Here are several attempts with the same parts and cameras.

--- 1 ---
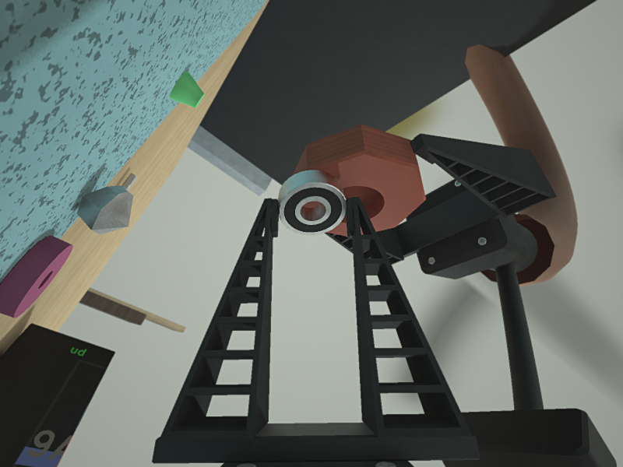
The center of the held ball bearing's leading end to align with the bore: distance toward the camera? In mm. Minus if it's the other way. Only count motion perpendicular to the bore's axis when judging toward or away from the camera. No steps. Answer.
-13.2
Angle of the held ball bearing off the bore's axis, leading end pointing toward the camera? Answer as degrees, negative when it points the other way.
-13.5
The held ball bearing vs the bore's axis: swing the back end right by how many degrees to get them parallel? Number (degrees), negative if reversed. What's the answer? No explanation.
-6.8
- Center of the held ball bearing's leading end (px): (310, 198)
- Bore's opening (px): (353, 206)
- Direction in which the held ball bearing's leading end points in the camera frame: [-0.11, -0.69, 0.71]

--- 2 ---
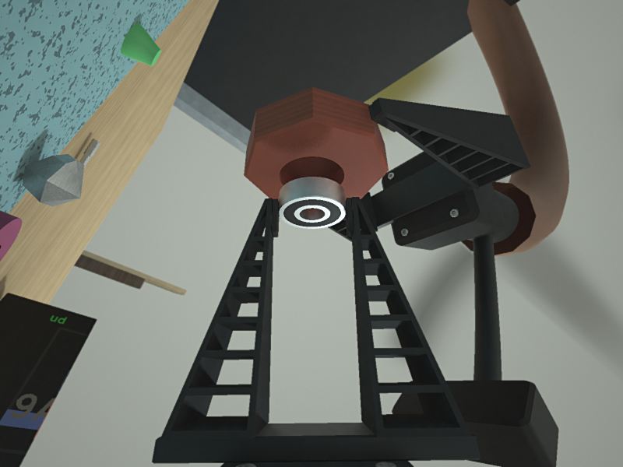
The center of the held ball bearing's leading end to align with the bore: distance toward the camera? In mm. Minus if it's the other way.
0.0
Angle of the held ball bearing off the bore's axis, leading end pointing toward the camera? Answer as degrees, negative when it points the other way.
0.0
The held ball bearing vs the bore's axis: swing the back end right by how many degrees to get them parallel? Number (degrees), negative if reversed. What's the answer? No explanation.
0.0
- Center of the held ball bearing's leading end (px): (312, 196)
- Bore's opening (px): (311, 177)
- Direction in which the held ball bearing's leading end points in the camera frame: [-0.01, -0.91, 0.42]

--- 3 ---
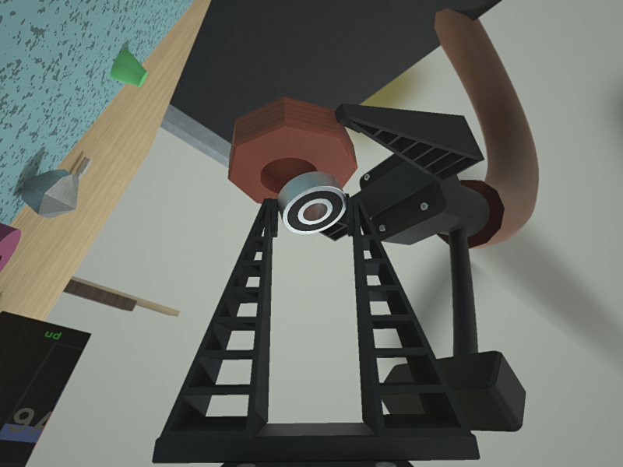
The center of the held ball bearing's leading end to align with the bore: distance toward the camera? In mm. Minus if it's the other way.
-10.5
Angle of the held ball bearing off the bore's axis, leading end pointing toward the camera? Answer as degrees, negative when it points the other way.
-9.9
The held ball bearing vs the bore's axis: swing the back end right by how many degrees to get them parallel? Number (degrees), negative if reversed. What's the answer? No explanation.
-12.8
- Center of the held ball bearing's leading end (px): (309, 197)
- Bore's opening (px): (289, 177)
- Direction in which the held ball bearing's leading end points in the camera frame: [-0.29, -0.76, 0.58]

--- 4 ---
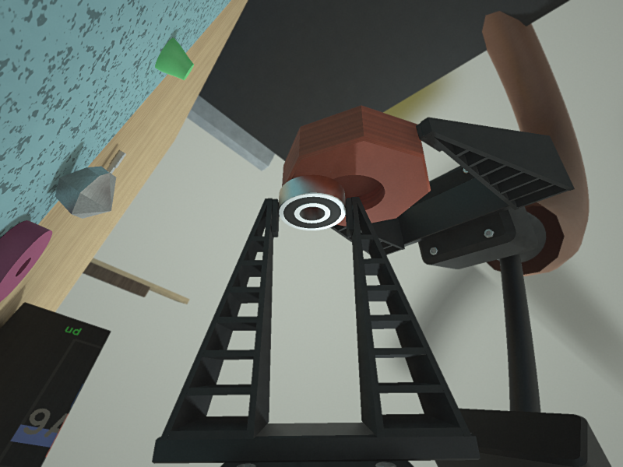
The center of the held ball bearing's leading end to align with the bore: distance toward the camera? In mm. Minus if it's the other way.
-1.6
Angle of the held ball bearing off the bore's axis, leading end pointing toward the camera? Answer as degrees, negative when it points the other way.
-2.2
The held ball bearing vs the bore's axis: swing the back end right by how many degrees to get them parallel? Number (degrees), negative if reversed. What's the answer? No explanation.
-2.1
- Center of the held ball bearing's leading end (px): (311, 196)
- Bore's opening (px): (350, 195)
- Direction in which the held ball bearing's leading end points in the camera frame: [-0.02, -0.87, 0.49]

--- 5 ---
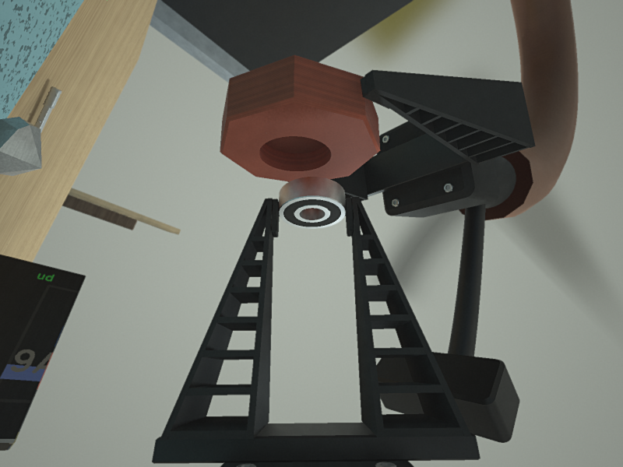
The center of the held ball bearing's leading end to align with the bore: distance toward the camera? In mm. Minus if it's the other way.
11.7
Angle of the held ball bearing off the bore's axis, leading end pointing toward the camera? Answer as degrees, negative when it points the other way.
-11.5
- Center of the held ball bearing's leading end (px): (312, 196)
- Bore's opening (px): (295, 155)
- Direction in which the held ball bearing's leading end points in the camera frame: [-0.01, -0.91, 0.42]

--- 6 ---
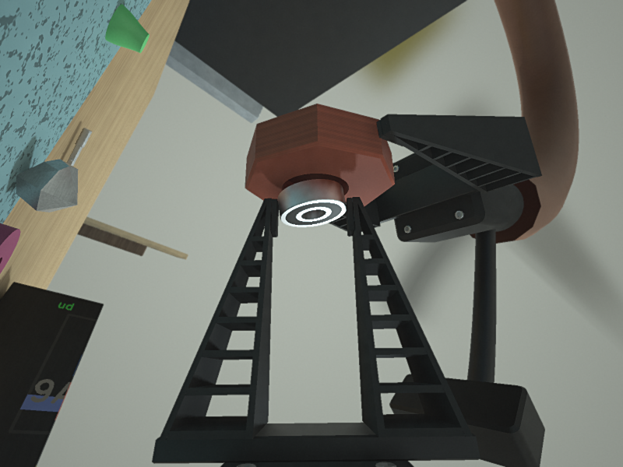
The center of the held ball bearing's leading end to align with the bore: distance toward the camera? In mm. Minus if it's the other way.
0.7
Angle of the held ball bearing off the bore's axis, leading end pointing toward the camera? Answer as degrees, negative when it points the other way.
-0.5
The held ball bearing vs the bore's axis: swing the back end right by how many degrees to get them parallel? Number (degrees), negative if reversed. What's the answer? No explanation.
-8.6
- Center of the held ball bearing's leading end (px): (310, 195)
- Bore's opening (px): (315, 190)
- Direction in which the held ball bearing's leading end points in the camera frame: [-0.16, -0.94, 0.31]

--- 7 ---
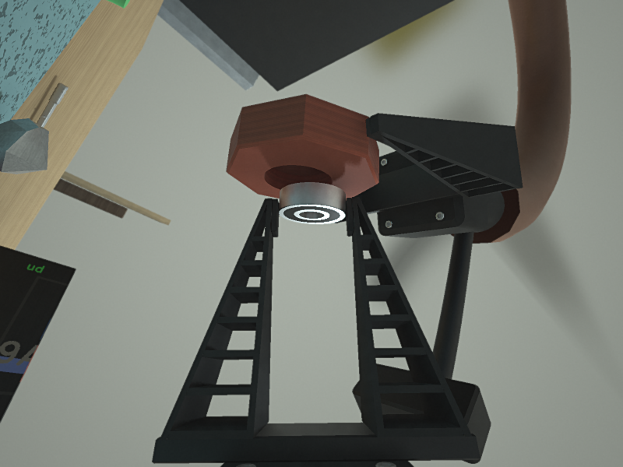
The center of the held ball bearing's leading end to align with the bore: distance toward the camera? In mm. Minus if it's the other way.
3.4
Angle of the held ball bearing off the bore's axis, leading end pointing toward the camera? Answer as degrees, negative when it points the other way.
0.1
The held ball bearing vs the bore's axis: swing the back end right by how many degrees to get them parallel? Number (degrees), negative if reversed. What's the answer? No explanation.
-1.3
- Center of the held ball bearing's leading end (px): (312, 195)
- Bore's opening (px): (298, 180)
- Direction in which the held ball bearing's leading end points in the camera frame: [0.04, -0.97, 0.23]

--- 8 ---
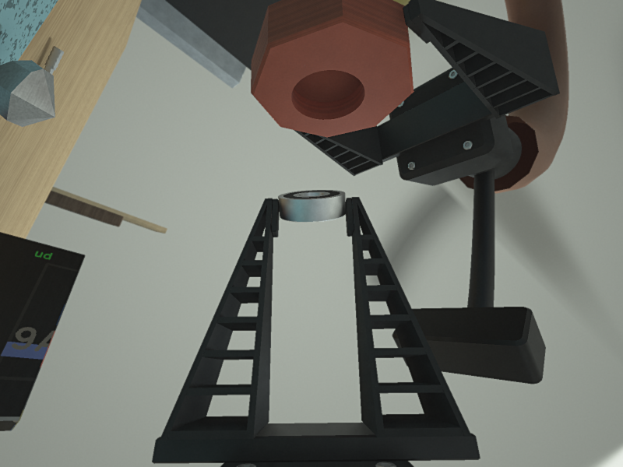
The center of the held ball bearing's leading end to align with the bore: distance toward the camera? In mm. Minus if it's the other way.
16.8
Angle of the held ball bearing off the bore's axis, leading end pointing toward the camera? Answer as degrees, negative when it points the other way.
28.6
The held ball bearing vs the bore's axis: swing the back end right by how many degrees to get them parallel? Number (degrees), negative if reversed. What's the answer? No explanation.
-0.6
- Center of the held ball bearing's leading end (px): (311, 194)
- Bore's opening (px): (327, 97)
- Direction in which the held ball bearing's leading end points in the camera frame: [-0.05, -0.96, -0.26]
